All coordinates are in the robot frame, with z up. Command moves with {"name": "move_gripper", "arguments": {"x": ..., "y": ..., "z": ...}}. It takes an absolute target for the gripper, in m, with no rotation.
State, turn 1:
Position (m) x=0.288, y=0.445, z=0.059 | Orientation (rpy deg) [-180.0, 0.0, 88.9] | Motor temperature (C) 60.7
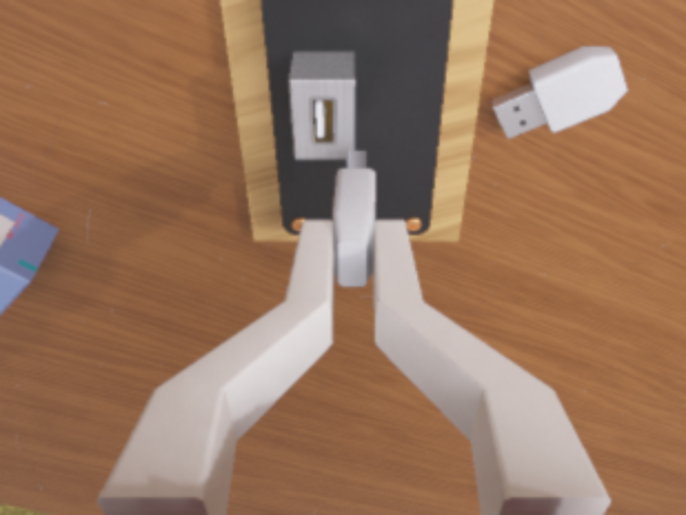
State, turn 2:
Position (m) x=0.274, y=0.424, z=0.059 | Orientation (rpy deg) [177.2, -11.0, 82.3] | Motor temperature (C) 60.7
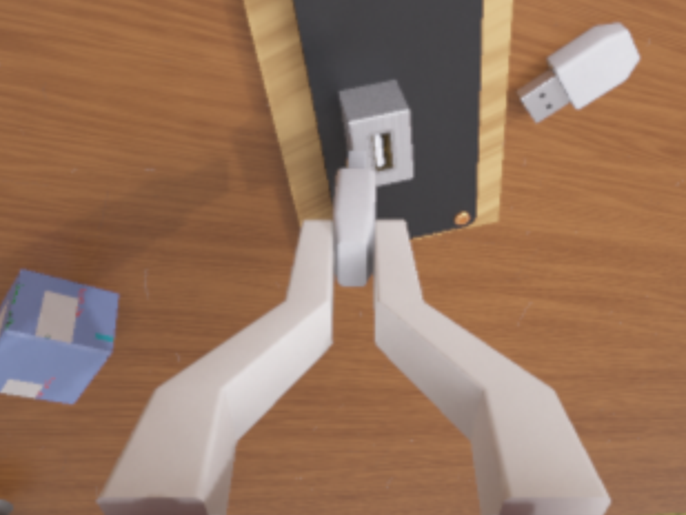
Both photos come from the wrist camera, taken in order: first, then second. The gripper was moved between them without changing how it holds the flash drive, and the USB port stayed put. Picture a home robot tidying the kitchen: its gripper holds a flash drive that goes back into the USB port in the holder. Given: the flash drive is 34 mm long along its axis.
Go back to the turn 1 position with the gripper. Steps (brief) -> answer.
Now at x=0.274, y=0.424, z=0.059
Move by x=0.014, y=0.021, z=0.000
x: 0.274 + 0.014 = 0.288
y: 0.424 + 0.021 = 0.445
z: 0.059 + 0.000 = 0.059
=> {"name": "move_gripper", "arguments": {"x": 0.288, "y": 0.445, "z": 0.059}}

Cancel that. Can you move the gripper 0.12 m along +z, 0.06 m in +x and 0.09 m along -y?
{"name": "move_gripper", "arguments": {"x": 0.334, "y": 0.334, "z": 0.179}}
